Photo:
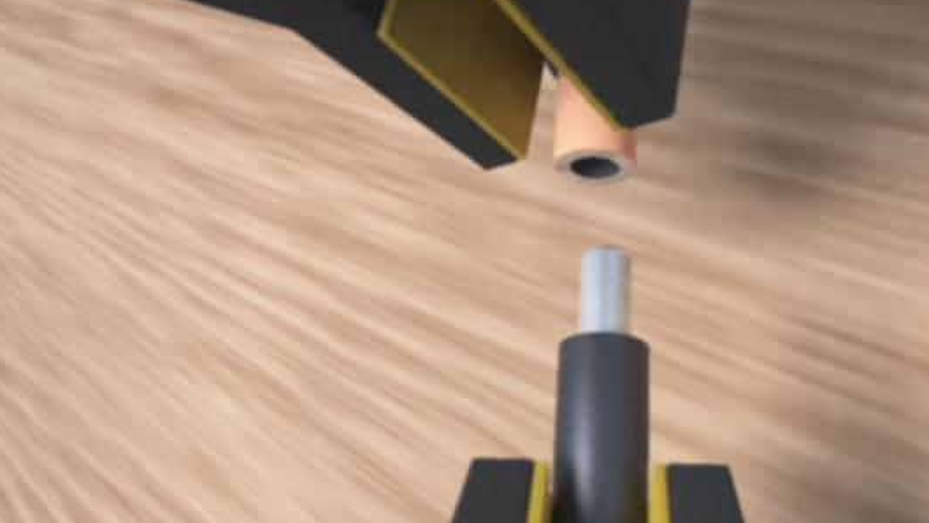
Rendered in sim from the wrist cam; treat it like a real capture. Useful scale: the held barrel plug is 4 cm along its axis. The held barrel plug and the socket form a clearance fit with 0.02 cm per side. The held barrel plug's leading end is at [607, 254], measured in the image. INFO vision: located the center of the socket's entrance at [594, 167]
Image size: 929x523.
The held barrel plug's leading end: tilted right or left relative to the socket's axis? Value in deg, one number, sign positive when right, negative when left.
-1
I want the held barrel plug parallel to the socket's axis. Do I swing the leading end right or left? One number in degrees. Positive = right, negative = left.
+1
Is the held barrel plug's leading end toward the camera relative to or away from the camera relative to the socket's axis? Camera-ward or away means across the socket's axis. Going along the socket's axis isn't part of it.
toward
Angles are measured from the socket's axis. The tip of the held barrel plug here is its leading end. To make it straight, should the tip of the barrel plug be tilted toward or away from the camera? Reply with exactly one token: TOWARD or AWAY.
TOWARD
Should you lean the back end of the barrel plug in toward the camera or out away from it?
away
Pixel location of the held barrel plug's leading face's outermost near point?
[607, 245]
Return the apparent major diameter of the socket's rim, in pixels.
51 px
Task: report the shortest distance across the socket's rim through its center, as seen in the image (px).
23 px
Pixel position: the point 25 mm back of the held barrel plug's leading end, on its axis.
[600, 482]
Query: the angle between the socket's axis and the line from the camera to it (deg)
65°
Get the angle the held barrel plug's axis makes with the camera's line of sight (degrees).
61°
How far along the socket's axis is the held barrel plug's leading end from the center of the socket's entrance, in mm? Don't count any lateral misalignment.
11.7 mm
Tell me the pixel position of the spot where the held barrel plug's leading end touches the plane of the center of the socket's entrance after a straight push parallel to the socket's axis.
[611, 152]
